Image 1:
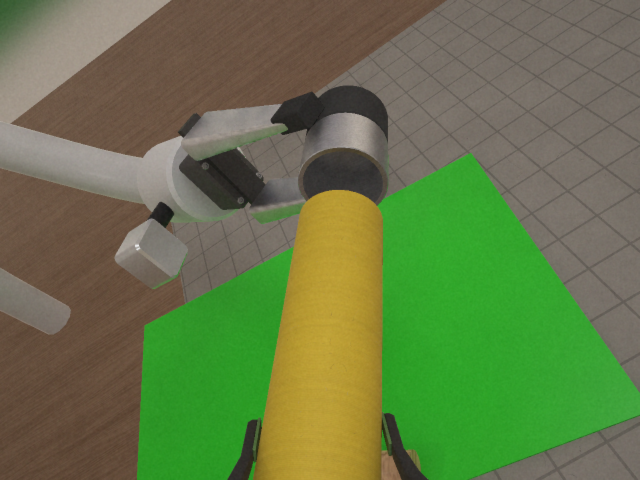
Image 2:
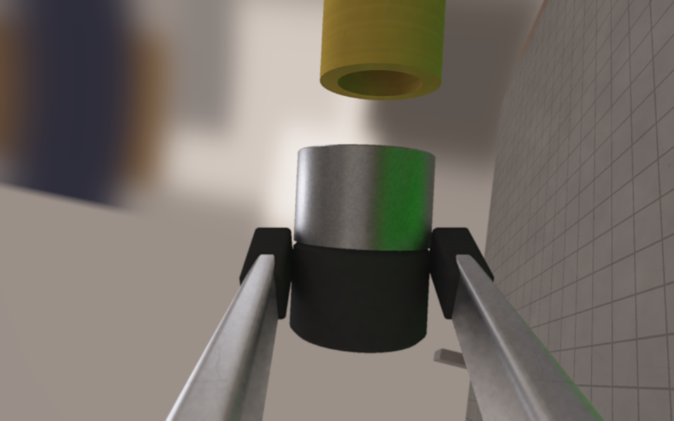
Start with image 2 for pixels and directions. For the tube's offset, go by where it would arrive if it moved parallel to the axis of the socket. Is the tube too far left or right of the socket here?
right
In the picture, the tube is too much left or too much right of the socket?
Too much right
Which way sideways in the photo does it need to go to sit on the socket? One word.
left
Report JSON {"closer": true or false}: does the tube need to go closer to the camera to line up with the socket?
{"closer": false}
